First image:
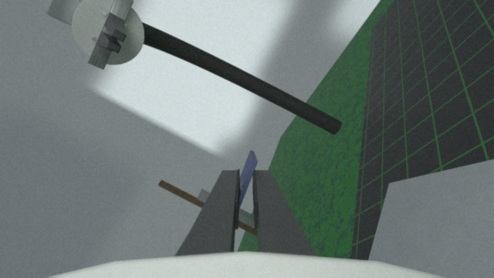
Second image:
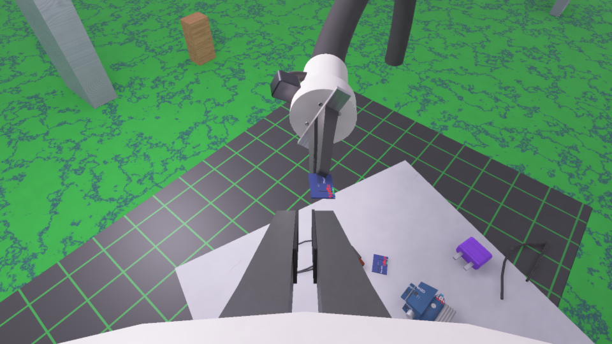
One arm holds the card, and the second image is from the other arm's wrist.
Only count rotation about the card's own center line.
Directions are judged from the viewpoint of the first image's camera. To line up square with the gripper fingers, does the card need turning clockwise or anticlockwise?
Anticlockwise
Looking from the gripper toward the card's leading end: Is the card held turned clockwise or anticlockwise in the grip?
Clockwise
